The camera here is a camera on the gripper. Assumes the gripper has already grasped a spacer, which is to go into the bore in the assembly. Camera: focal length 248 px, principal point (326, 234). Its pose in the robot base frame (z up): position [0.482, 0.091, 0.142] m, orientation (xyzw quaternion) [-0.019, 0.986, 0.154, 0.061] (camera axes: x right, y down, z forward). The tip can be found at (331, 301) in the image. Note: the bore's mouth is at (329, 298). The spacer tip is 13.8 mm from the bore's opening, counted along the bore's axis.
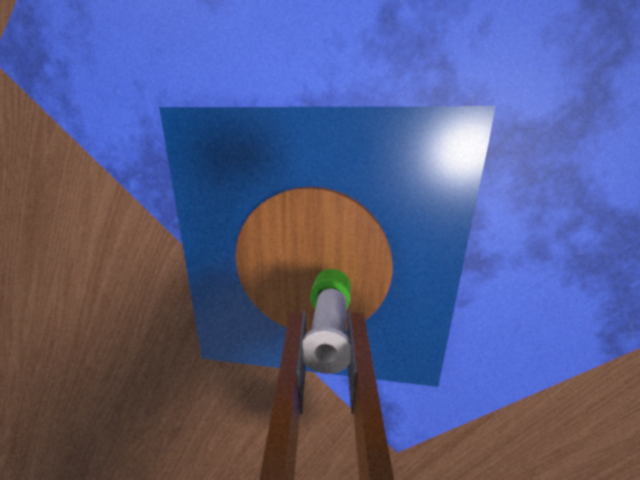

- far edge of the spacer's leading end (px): (329, 313)
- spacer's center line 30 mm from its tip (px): (326, 350)
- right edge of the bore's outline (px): (342, 301)
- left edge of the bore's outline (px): (317, 296)
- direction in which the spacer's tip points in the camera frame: [0.08, -0.30, 0.95]
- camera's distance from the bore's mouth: 13.3 cm
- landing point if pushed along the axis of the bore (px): (334, 286)
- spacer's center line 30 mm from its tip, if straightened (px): (322, 350)
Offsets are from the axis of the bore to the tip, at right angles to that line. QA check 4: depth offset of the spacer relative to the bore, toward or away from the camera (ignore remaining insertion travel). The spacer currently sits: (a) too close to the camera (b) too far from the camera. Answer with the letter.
a
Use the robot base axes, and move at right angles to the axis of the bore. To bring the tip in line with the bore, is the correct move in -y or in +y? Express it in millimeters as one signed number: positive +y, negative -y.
7
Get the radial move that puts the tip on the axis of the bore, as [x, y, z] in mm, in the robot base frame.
[2.3, 7.3, 0.0]
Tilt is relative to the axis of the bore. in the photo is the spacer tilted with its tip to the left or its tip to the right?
left
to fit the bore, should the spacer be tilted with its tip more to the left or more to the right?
right
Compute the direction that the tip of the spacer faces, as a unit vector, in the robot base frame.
[0.04, 0.00, -1.00]
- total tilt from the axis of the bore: 2°
